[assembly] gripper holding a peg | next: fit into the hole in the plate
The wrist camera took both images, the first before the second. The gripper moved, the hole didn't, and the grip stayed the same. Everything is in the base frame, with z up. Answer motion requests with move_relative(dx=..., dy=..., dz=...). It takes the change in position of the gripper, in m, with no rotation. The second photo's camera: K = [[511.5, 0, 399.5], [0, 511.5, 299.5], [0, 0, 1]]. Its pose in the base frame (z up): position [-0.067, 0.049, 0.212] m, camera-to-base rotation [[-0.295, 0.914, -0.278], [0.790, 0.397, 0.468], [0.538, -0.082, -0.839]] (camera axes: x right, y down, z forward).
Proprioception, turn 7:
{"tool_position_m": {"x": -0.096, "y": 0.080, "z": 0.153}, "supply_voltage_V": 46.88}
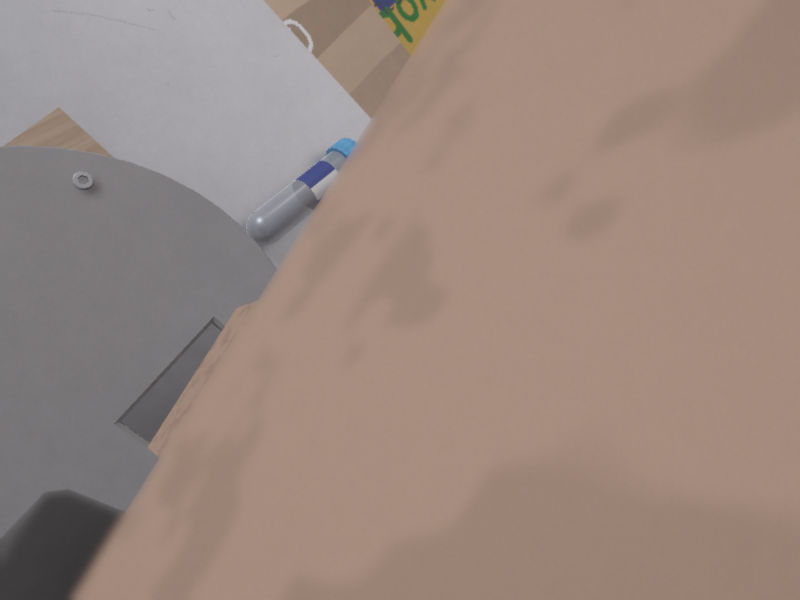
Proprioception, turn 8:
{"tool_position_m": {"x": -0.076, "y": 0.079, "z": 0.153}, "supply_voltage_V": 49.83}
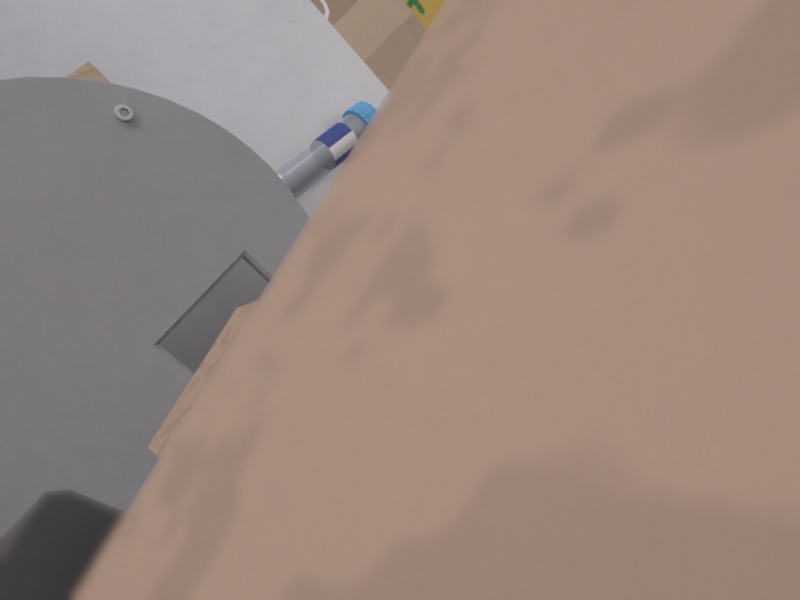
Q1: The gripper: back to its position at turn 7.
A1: move_relative(dx=-0.020, dy=0.001, dz=0.000)
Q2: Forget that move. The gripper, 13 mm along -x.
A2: move_relative(dx=-0.013, dy=0.000, dz=0.000)
